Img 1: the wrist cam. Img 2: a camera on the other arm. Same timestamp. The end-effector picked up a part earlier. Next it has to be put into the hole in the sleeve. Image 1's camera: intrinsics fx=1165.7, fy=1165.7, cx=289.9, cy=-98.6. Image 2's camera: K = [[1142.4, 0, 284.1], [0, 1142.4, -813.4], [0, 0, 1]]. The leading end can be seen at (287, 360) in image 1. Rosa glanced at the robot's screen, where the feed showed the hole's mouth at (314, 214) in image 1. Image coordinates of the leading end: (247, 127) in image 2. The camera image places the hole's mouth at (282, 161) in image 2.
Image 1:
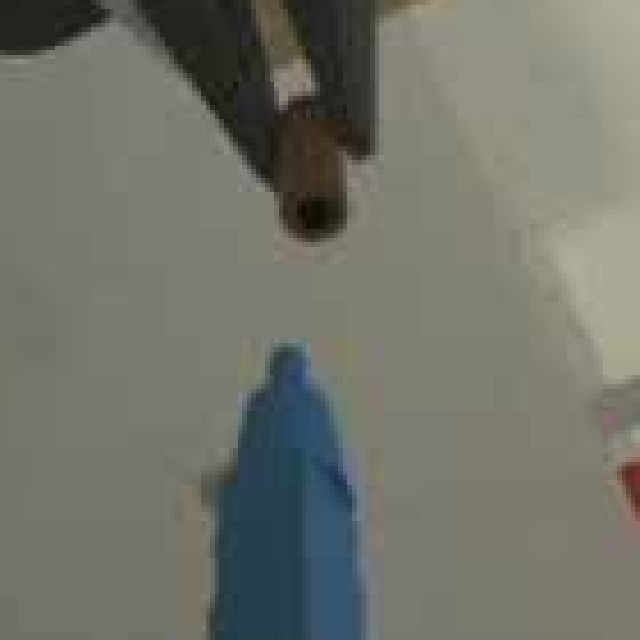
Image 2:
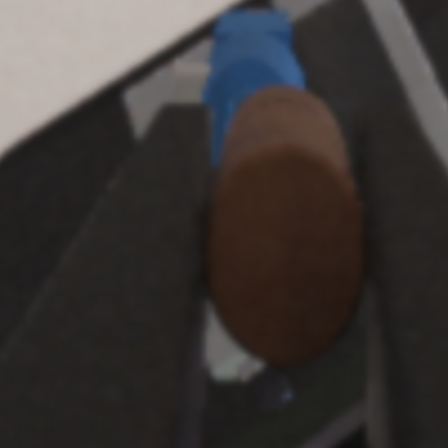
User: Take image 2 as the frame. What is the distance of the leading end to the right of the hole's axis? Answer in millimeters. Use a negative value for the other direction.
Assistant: -3
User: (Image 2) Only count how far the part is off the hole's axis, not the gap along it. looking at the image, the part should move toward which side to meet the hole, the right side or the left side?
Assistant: the right side
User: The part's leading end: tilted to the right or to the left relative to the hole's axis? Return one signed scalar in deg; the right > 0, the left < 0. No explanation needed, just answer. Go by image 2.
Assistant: 0
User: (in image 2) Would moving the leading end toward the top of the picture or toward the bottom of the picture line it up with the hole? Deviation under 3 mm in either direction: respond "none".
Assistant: none
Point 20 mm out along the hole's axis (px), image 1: (319, 321)
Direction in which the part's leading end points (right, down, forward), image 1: [-0.01, -0.30, 0.95]
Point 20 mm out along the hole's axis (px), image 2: (281, 115)
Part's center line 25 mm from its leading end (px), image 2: (252, 87)
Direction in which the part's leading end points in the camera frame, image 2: [0.01, -0.53, -0.85]
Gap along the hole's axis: 26 mm
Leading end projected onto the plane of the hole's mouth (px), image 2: (239, 192)
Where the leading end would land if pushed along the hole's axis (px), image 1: (286, 213)
